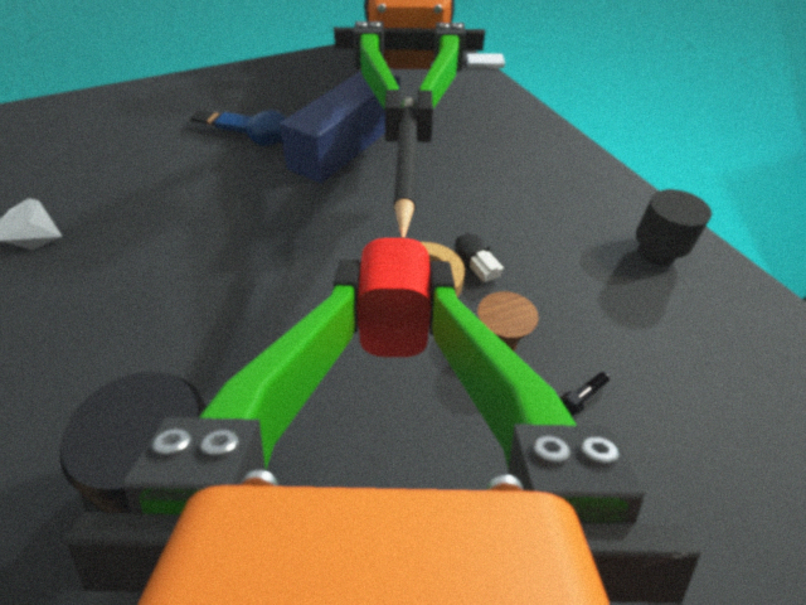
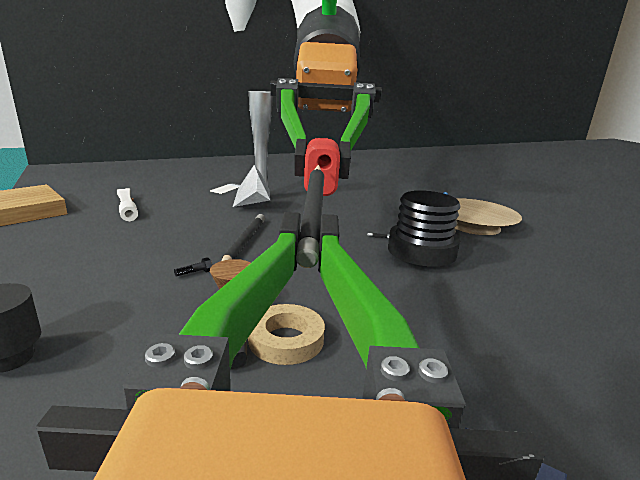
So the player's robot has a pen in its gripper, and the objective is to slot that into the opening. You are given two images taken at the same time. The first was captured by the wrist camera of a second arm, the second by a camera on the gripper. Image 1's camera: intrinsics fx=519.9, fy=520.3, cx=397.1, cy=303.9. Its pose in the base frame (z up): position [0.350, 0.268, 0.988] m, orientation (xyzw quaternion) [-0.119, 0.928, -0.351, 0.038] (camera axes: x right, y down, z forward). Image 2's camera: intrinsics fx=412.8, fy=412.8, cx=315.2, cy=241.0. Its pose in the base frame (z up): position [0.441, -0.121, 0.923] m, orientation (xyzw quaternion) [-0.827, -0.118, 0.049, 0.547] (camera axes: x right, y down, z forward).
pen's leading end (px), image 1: (402,237)
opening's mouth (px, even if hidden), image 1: (391,258)
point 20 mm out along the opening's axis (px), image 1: (392,221)
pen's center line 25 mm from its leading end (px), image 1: (404,199)
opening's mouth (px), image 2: (324,162)
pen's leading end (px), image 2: (318,165)
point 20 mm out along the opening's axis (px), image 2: (324,170)
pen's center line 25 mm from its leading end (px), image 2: (316,179)
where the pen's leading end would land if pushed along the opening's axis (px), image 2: (318,161)
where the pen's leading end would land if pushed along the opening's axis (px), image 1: (402,258)
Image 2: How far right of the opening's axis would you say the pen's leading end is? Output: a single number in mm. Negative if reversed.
-4
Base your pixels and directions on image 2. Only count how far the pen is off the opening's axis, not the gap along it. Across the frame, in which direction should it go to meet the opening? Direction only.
right
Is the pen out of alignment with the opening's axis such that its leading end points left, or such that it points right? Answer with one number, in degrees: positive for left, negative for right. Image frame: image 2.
-1
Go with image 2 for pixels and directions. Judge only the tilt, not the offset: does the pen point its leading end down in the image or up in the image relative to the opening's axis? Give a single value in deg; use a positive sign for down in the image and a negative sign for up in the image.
-4
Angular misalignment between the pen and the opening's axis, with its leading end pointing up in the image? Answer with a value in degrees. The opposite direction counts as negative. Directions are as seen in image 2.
4
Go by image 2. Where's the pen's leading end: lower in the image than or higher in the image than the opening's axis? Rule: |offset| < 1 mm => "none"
none
